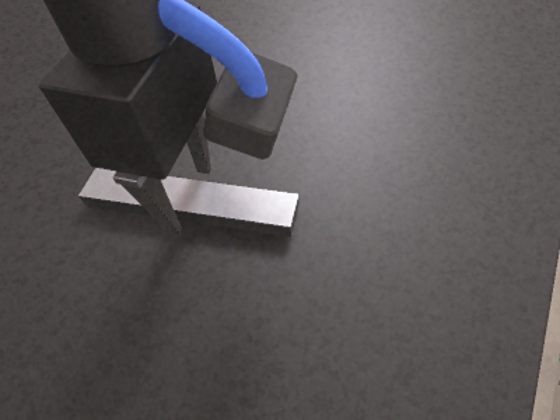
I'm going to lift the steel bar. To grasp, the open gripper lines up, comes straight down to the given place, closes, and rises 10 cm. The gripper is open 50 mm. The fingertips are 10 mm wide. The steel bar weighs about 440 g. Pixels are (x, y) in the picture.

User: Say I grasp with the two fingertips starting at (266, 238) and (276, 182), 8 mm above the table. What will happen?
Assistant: It swings in the fingers, since they grip too far from its center of mass.
